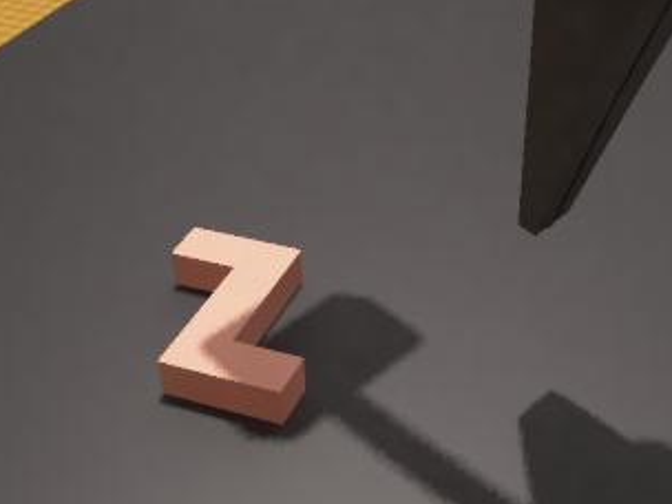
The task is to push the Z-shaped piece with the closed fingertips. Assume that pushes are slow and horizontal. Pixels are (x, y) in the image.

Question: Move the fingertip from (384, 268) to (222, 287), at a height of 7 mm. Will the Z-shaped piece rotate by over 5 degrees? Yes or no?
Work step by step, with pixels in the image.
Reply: In the image, it goes mostly left.
The center of mass is at (235, 318).
The push's line passes above the center of mass.
Pushing left, above the center of mass, turns it counterclockwise.
Answer: Yes
